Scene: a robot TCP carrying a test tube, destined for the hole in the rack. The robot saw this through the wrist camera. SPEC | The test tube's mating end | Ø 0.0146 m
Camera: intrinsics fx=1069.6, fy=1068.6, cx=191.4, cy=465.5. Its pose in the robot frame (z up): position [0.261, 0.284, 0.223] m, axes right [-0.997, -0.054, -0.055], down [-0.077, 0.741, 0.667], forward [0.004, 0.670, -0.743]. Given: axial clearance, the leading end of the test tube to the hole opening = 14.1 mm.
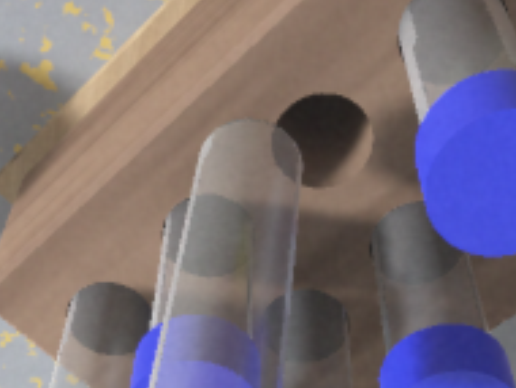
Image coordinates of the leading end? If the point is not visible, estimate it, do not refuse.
(250, 163)
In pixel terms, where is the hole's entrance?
(321, 142)
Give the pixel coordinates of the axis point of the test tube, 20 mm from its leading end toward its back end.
(238, 243)
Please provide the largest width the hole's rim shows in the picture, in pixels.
103
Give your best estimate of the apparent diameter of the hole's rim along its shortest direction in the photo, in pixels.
94
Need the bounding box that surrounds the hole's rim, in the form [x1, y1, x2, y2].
[271, 93, 372, 188]
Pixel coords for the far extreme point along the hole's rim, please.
(322, 188)
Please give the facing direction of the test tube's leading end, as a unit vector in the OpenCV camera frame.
[0.12, -0.71, 0.69]
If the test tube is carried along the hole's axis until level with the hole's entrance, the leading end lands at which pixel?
(252, 120)
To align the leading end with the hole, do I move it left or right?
Right
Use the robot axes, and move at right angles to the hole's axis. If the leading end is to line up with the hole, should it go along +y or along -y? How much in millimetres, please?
2.6 mm +y
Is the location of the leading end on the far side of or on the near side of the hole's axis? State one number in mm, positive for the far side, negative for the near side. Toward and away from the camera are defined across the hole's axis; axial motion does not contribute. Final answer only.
-4.1
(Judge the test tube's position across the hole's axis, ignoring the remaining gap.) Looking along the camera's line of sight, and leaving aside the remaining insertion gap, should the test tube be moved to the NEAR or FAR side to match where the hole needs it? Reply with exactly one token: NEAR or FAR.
FAR
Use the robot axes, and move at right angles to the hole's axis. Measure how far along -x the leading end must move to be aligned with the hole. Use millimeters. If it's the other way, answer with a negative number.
10.9
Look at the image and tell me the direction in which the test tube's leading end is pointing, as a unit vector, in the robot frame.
[-0.06, -0.07, -1.00]
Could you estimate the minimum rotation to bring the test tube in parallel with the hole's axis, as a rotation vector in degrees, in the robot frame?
[4, -3, 0]
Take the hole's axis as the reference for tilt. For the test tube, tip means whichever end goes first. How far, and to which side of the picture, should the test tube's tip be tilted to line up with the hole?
3.9° to the left
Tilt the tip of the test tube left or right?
Left
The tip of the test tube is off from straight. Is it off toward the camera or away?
toward
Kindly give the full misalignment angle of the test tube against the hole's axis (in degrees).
5.2
